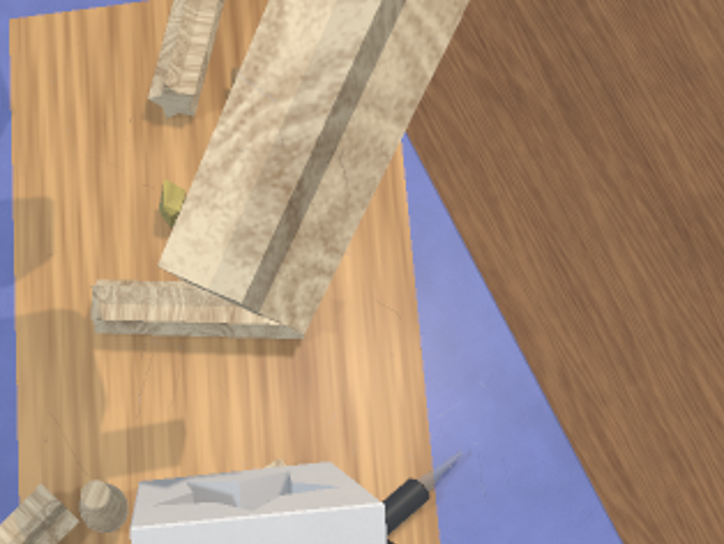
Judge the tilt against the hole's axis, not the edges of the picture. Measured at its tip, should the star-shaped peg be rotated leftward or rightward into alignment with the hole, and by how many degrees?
Rightward, 30.3°
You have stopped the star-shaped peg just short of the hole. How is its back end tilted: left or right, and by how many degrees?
Right, 30.3°
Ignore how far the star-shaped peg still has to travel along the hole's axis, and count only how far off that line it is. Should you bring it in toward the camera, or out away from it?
In toward the camera
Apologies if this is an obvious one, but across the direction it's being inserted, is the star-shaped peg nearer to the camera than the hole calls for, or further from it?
further
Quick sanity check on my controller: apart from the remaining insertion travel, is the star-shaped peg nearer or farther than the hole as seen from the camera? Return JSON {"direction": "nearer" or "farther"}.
{"direction": "farther"}
